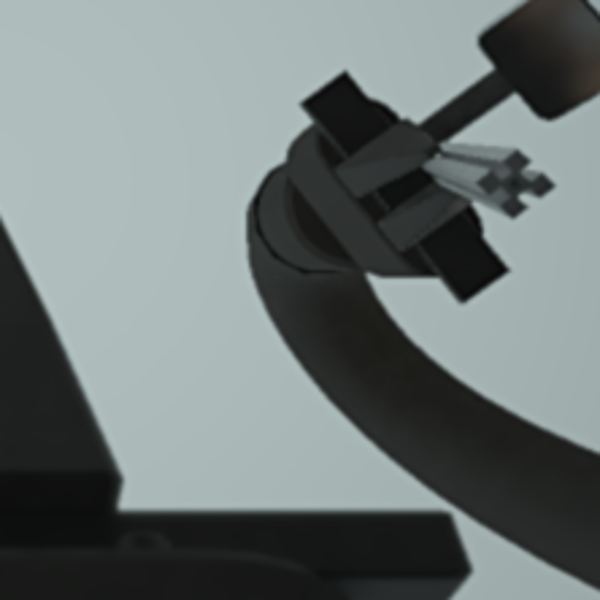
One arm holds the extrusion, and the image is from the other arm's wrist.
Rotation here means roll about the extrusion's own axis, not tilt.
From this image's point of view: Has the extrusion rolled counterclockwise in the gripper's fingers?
yes

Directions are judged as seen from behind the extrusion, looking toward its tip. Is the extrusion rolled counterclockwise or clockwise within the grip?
clockwise

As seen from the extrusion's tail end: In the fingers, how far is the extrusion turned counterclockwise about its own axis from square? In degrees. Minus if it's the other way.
-5
